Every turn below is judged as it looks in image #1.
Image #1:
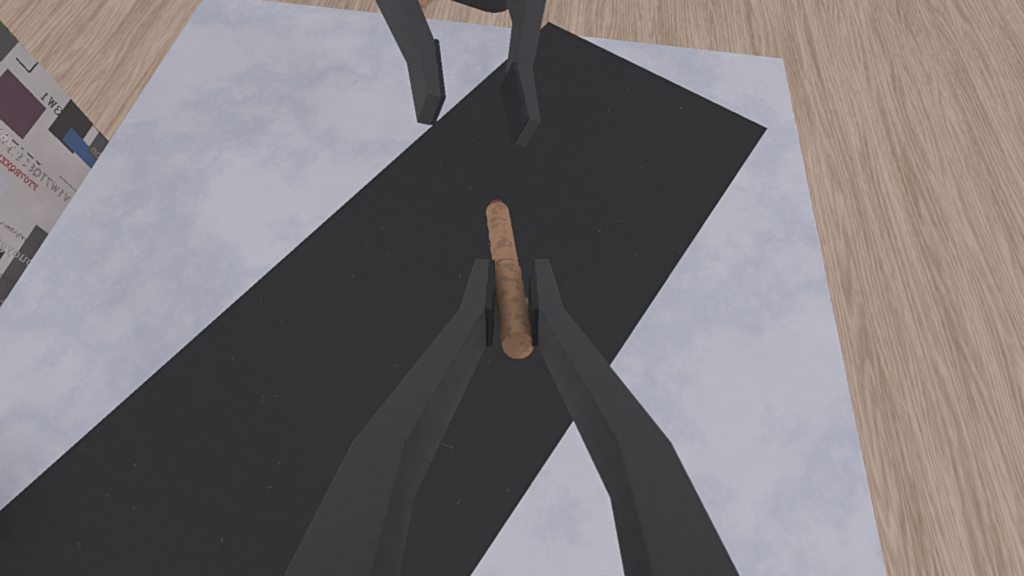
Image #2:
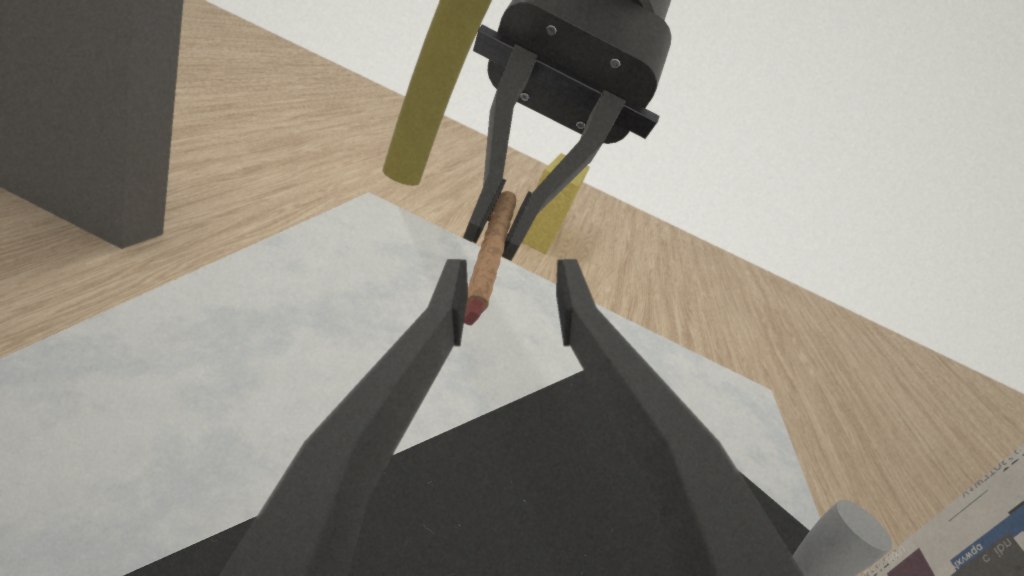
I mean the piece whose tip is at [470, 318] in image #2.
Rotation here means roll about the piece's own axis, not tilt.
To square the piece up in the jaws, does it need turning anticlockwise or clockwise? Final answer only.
Clockwise
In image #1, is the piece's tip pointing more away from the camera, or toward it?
Away
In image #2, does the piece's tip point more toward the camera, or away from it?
Toward
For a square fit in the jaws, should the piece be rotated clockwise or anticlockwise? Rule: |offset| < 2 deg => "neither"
Clockwise
